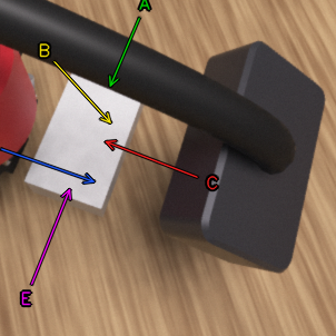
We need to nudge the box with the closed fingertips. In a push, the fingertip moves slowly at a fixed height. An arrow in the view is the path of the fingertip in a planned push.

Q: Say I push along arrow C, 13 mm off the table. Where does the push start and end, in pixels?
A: From (197, 177) to (106, 141)

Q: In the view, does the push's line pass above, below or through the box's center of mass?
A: Through it

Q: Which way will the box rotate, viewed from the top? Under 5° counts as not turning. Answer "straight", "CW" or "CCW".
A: straight
